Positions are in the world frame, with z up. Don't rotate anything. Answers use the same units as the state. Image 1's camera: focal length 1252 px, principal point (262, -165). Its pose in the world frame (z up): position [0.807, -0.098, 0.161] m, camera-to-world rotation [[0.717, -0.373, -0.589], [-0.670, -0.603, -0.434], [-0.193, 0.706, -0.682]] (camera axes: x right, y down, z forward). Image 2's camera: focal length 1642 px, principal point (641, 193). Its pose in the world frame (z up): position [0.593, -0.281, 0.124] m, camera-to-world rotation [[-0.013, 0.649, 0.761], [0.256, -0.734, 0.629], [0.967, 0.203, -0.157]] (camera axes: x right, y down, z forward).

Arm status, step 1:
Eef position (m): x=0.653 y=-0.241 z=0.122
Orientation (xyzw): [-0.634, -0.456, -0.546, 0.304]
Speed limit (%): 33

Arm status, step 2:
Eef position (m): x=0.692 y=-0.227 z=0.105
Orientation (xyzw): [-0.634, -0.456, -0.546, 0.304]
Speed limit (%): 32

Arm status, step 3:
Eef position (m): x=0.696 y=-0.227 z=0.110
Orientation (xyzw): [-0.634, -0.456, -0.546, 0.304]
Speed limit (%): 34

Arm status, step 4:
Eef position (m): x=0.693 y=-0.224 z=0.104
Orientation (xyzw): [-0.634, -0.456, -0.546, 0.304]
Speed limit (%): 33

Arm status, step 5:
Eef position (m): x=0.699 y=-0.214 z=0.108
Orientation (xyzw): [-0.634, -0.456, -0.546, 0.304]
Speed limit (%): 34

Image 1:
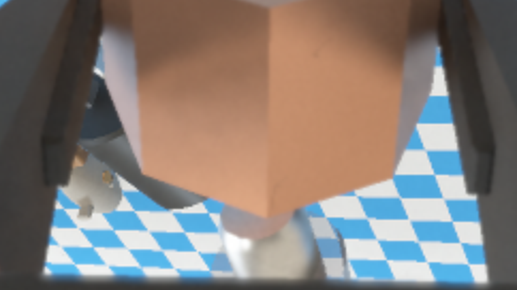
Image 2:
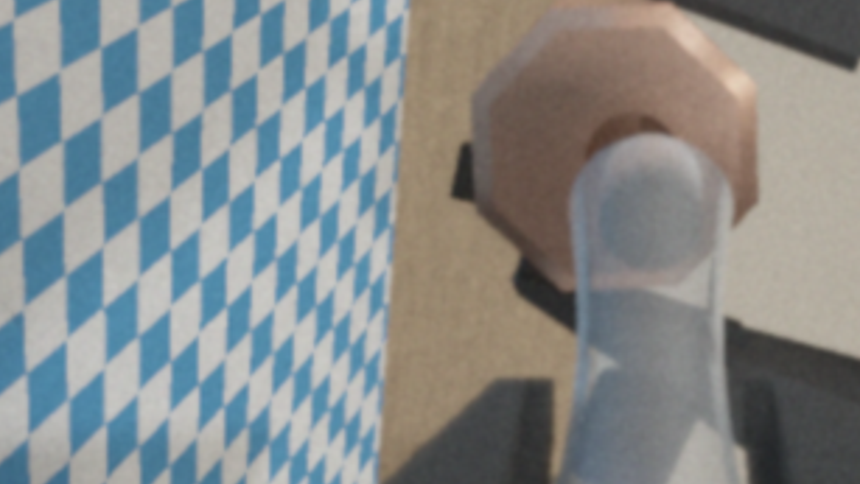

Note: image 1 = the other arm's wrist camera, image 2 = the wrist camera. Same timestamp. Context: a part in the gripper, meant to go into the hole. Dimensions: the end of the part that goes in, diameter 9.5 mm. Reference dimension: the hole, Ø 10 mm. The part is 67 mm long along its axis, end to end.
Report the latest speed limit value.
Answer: 34%
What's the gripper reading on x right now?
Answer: 0.699 m
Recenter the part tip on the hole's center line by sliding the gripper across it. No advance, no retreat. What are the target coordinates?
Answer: x=0.699 y=-0.215 z=0.107
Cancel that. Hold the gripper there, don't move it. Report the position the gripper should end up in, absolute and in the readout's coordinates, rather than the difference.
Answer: x=0.699 y=-0.214 z=0.108
